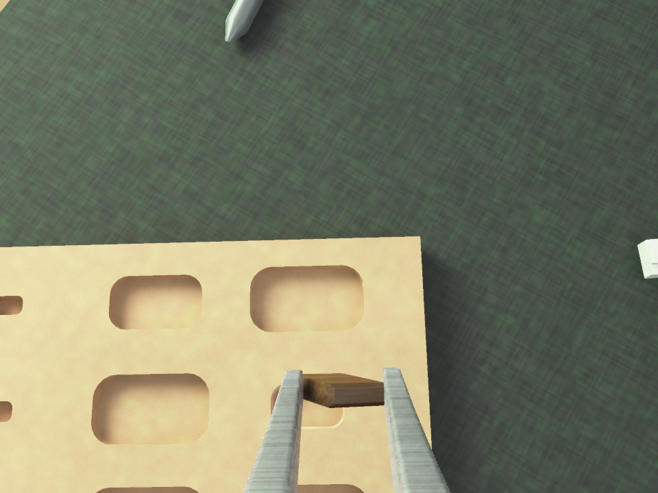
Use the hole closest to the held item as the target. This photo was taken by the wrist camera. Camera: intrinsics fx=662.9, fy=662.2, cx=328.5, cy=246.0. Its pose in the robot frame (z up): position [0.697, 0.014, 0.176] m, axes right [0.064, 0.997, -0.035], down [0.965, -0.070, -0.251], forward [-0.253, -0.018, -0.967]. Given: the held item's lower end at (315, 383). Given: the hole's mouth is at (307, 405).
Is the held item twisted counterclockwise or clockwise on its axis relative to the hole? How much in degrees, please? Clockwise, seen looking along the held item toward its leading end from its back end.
1° clockwise
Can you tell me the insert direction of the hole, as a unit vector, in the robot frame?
[0.00, 0.00, -1.00]
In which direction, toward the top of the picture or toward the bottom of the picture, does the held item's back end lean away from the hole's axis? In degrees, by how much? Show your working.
Leading end at (315, 383)
20 mm back along its center line: (356, 394)
If it were straight, that would be at (310, 379)
The difference has a component of 15.1 px toward the bottom of the picture
At about 4.75 px/mm, that's 15.1 / 4.75 = 3.2 mm
Its back end leans asin(3.2 / 20) = 9° that way, so its leading end points toward the top of the picture
So: 9° down
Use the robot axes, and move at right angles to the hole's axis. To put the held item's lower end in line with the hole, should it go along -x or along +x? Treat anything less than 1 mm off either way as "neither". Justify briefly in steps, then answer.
Move right ≈ -5.0 mm, along [0.06, 1.00, 0.00]
Move toward the bottom of the picture ≈ 4.4 mm, along [1.00, -0.06, 0.00]
x: -5.0 × 0.06 + 4.4 × 1.0 = 4.1 mm
So: +x
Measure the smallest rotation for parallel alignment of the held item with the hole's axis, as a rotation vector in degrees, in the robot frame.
[29, -11, 0]
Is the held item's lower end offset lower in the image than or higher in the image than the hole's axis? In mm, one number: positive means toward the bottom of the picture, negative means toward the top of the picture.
-4.4
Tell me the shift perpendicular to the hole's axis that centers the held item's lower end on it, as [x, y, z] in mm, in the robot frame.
[4.1, -5.3, 0.0]
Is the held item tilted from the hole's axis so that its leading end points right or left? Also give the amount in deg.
29° left
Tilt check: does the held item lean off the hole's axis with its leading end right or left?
Left
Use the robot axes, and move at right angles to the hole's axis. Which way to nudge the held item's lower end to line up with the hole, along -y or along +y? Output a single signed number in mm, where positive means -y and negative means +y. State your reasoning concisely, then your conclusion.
Move right ≈ -5.0 mm, along [0.06, 1.00, 0.00]
Move toward the bottom of the picture ≈ 4.4 mm, along [1.00, -0.06, 0.00]
y: -5.0 × 1.0 + 4.4 × -0.06 = -5.3 mm
So: 5.3
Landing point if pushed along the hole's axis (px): (324, 391)
